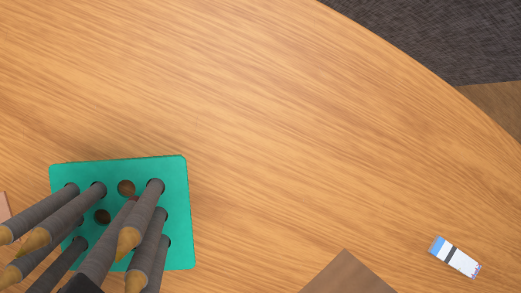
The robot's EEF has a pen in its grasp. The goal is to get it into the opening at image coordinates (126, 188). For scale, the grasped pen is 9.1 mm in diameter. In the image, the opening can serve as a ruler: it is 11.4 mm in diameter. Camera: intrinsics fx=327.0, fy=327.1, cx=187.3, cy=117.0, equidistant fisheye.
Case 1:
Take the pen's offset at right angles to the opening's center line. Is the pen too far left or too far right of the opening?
right

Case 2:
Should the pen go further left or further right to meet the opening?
left

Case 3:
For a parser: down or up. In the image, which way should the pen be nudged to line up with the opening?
up

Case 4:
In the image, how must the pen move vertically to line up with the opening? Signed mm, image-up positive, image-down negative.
+7 mm

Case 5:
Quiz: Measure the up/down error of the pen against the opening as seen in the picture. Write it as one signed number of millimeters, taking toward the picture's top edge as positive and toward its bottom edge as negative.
-7 mm
